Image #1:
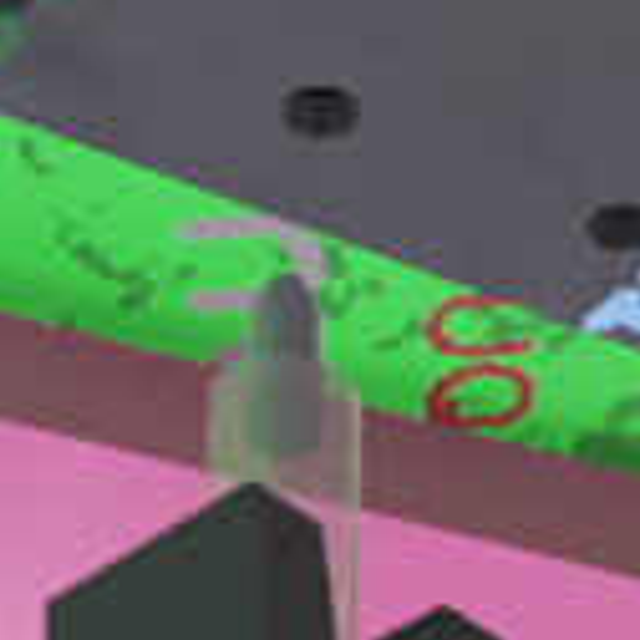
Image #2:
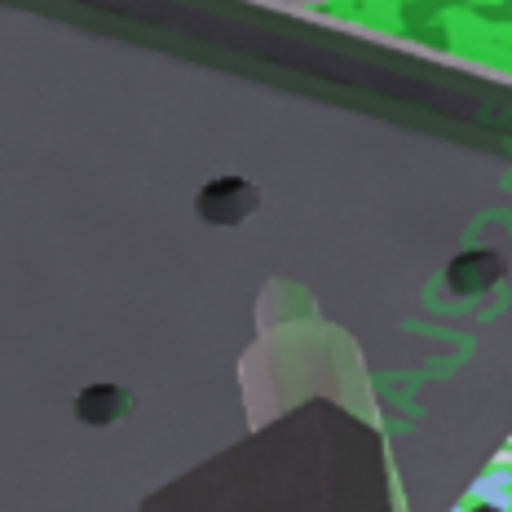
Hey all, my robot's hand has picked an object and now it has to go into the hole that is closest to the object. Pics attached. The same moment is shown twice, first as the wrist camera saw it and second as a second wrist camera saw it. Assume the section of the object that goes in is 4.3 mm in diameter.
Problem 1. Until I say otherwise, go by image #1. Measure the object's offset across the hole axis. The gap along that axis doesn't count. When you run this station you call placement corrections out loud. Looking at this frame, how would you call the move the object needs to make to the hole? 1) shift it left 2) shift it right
2

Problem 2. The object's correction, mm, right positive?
2 mm

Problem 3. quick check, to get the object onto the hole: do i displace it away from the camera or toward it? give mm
toward the camera, 2 mm

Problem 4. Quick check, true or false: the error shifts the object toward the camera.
False
